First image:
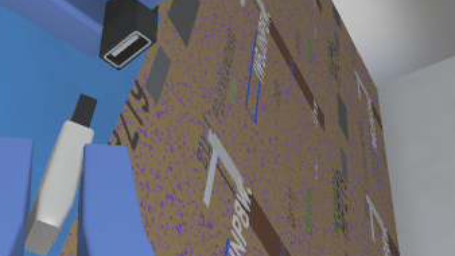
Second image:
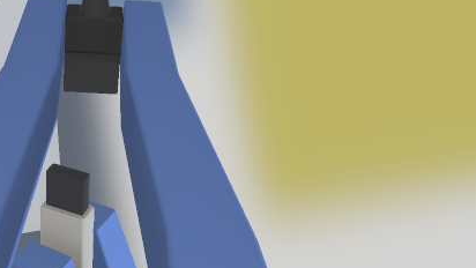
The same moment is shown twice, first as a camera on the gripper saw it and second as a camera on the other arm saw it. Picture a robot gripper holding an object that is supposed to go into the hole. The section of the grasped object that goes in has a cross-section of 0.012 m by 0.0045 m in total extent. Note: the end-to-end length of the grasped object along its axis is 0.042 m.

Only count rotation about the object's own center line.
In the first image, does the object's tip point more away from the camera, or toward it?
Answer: Away
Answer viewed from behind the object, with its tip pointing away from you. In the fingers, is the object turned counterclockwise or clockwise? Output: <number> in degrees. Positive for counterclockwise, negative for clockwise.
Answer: -14
